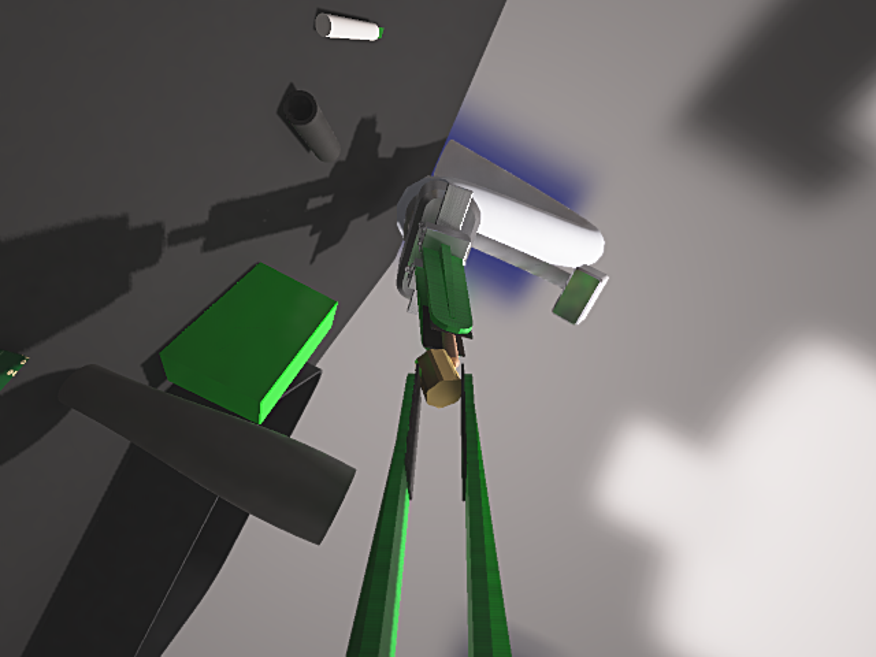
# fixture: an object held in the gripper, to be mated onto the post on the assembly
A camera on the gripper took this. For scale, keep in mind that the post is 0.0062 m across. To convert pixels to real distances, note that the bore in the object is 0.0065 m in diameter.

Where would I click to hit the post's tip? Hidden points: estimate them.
(452, 365)

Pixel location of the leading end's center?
(432, 362)

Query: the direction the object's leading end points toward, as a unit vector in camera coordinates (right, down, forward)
[-0.29, -0.60, 0.74]

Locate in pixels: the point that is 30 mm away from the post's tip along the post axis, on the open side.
(458, 415)

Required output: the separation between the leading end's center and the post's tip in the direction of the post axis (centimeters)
0.3 cm

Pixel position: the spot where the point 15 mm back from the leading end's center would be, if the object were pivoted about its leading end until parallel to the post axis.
(433, 385)

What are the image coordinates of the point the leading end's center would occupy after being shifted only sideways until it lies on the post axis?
(452, 368)

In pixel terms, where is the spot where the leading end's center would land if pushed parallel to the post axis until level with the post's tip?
(431, 358)

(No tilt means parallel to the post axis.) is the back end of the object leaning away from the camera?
yes

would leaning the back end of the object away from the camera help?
no

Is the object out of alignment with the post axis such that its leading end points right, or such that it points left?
Left

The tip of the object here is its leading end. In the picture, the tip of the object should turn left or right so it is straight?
right

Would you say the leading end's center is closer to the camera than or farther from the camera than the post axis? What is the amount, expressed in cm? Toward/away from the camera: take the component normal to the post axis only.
Closer, 0.4 cm
